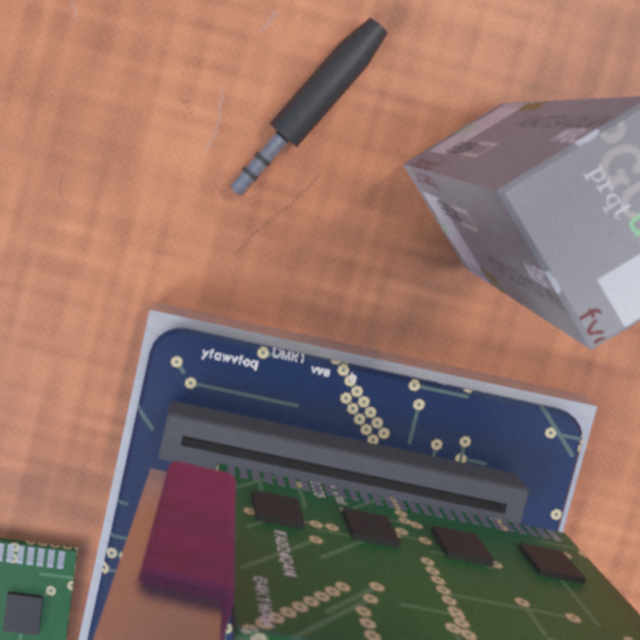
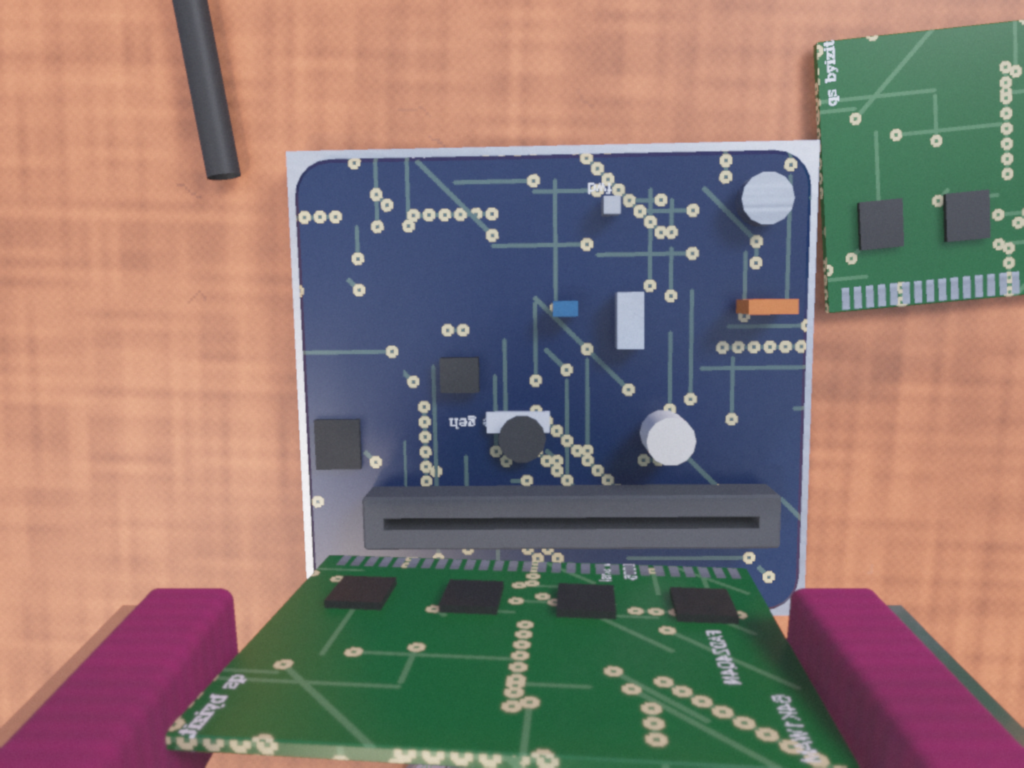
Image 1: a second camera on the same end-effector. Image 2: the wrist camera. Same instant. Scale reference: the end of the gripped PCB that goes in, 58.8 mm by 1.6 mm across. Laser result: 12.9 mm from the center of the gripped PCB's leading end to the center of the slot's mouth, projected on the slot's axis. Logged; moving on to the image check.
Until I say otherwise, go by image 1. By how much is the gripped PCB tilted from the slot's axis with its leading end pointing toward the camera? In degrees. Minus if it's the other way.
1

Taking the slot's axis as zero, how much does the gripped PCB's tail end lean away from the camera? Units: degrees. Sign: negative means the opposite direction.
1

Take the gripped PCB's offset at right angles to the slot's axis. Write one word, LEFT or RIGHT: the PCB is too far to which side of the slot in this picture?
RIGHT

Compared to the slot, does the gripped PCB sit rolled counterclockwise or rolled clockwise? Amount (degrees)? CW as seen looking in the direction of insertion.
Clockwise, 1°

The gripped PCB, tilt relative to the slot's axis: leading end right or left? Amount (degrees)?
Left, 3°

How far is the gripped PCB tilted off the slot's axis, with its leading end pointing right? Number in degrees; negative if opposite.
-3

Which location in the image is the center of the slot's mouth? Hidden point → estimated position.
(344, 474)

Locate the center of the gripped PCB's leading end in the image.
(393, 502)

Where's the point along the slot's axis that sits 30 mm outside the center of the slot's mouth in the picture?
(372, 562)

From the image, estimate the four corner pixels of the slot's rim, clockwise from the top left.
(185, 435), (504, 503), (501, 513), (183, 446)

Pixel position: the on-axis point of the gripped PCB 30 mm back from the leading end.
(451, 607)

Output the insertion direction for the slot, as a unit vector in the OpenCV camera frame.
[-0.01, -0.10, 0.99]

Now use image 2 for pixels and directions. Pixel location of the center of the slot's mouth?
(570, 523)

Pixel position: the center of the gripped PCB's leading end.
(532, 566)

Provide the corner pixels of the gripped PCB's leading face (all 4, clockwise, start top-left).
(335, 554), (739, 567), (738, 578), (336, 565)

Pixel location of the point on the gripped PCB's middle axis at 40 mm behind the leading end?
(503, 732)

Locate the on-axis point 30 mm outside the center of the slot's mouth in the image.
(581, 600)

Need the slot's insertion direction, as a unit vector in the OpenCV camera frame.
[0.03, -0.12, 0.99]

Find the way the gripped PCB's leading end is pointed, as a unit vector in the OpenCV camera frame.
[0.09, -0.13, 0.99]

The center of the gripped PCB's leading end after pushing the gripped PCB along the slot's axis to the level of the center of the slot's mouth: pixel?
(532, 537)

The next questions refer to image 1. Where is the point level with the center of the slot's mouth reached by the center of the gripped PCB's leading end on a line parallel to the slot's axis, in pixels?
(379, 470)

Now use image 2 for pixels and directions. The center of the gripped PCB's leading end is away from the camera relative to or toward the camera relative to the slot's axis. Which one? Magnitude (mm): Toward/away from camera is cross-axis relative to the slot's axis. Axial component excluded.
Away, 1.9 mm

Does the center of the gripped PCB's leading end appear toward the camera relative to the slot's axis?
No

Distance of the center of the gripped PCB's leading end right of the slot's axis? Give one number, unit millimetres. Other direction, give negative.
-6.0

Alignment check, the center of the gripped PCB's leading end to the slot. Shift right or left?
Right
